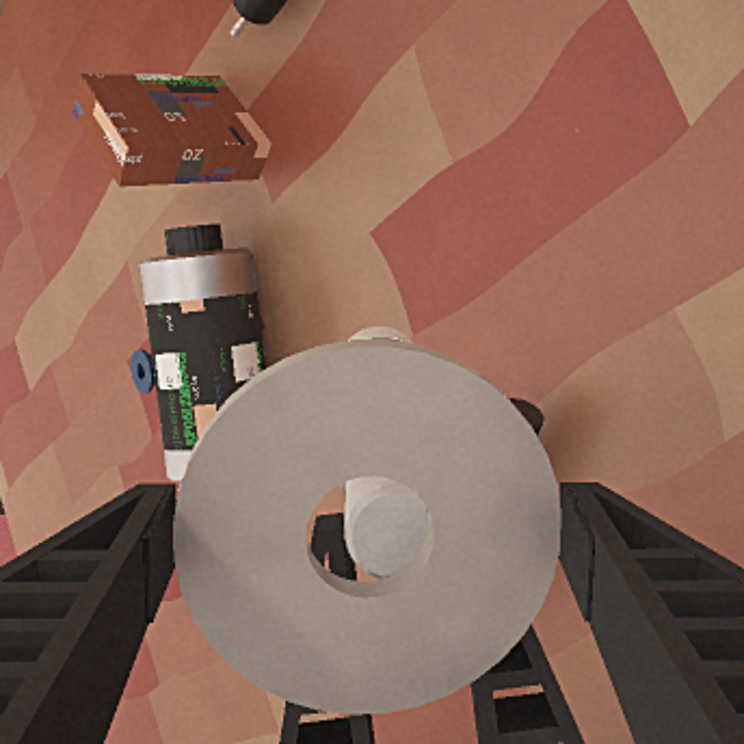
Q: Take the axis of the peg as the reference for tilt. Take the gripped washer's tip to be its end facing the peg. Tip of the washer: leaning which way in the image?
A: Left
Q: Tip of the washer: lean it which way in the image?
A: Right
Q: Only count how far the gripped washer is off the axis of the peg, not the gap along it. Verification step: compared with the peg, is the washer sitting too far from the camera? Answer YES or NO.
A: NO
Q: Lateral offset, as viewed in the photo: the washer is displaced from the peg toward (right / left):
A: Left
